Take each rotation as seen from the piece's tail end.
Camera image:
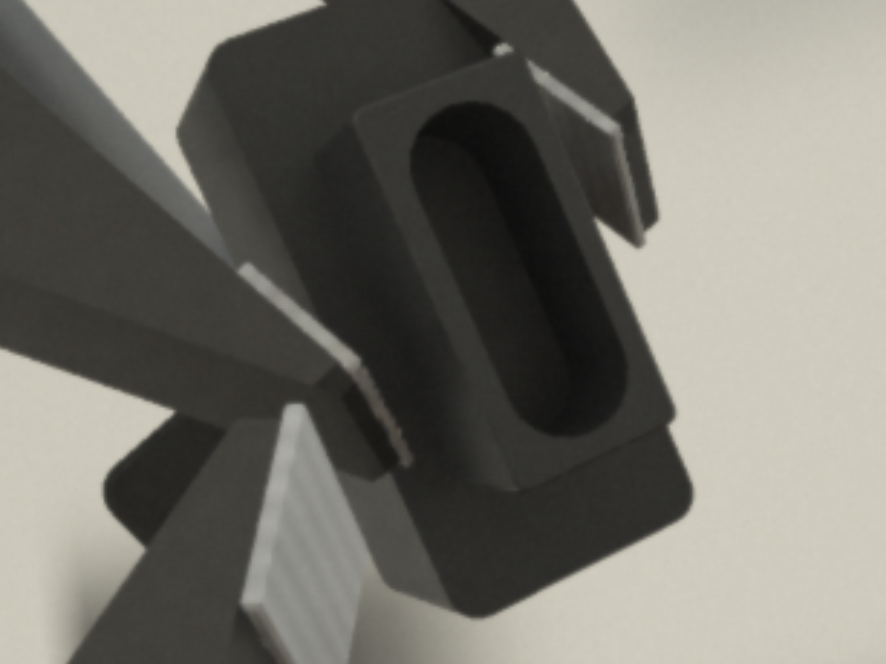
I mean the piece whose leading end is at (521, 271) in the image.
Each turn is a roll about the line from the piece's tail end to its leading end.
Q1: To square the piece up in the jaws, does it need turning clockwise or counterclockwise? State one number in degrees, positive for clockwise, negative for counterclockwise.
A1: 18.2
